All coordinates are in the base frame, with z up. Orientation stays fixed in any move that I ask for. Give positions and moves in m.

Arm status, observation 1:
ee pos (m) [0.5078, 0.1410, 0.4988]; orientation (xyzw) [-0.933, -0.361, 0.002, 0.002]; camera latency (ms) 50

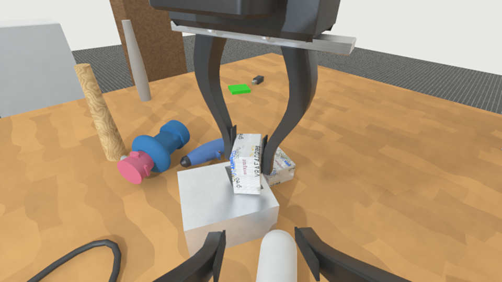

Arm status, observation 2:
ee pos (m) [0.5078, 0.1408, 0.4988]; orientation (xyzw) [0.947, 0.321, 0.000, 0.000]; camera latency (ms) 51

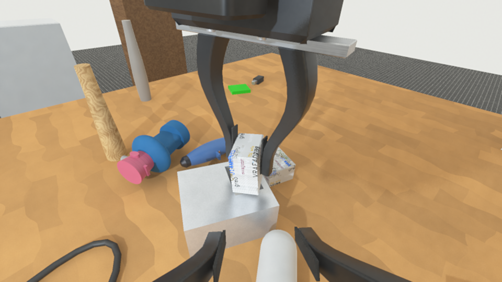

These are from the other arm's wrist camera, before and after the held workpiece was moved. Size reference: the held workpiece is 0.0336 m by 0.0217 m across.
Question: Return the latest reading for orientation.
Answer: [0.947, 0.321, 0.000, 0.000]
